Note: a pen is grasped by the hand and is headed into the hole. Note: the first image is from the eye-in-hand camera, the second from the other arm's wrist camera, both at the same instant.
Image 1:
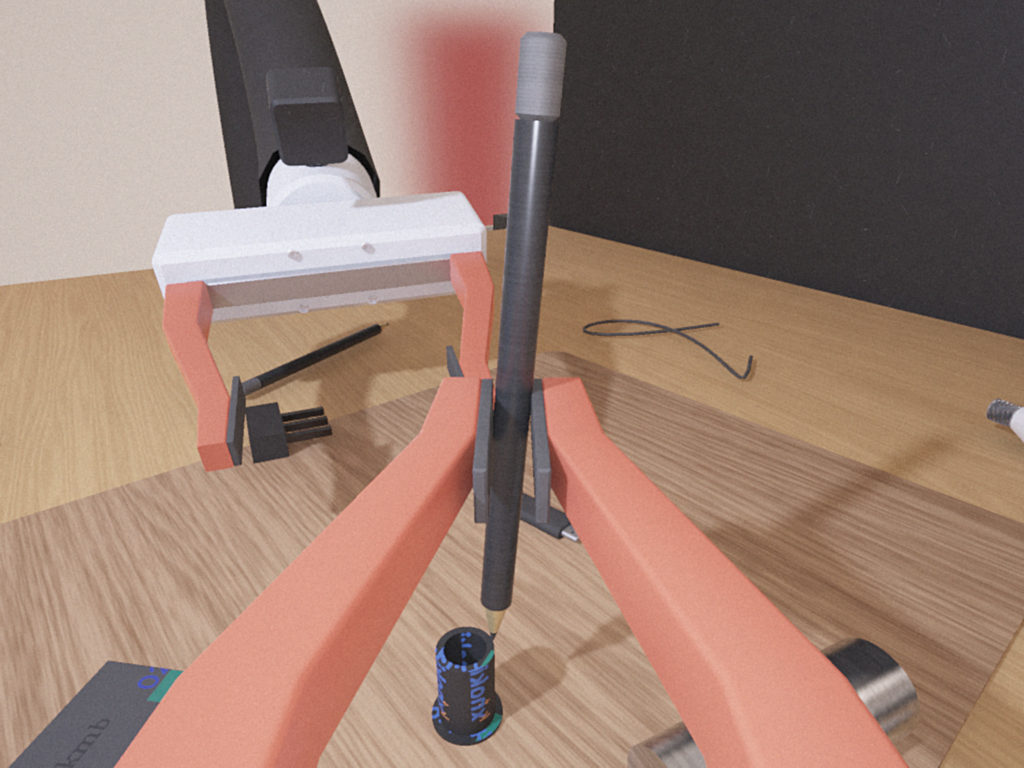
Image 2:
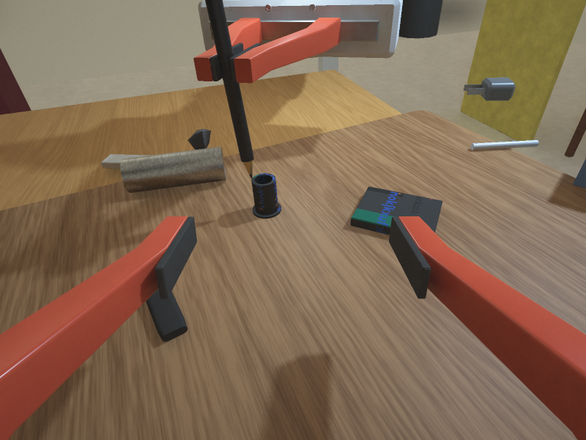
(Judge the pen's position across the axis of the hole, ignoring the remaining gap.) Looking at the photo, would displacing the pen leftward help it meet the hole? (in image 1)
Yes
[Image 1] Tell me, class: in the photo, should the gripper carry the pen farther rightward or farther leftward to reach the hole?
It should carry it farther leftward.
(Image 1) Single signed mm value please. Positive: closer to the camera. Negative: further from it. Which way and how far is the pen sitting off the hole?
-1.5
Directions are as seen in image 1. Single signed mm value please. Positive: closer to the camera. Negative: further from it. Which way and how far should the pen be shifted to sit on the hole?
1.5
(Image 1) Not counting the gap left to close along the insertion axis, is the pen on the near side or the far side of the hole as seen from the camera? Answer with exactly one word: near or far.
far
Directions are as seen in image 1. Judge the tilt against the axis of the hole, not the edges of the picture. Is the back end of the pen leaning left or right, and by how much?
Right, 4°
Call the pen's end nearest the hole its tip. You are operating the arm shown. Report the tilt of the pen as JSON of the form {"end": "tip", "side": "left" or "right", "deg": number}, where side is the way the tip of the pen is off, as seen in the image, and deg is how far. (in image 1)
{"end": "tip", "side": "left", "deg": 4}
